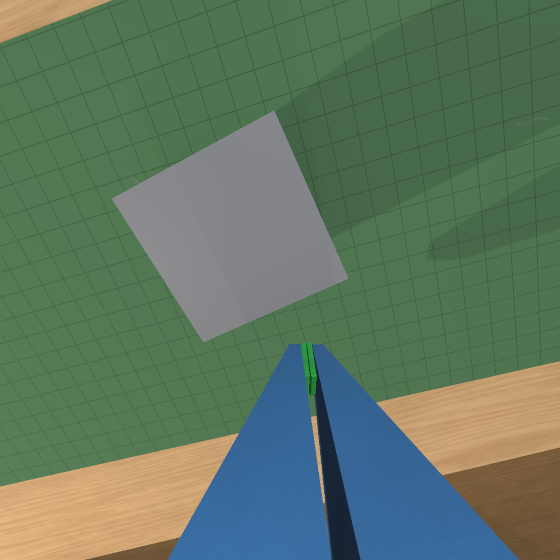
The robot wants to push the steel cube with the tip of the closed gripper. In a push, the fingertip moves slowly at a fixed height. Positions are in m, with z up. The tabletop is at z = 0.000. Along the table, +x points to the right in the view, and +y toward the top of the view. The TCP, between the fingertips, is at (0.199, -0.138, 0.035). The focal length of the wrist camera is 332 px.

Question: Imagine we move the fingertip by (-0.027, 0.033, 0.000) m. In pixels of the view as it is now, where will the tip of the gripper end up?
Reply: (232, 270)

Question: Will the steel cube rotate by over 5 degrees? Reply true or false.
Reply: true

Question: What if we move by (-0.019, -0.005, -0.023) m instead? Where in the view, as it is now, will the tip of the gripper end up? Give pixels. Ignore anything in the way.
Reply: (261, 334)

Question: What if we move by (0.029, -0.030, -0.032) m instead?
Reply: (357, 369)

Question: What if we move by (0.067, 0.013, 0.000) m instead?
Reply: (485, 321)
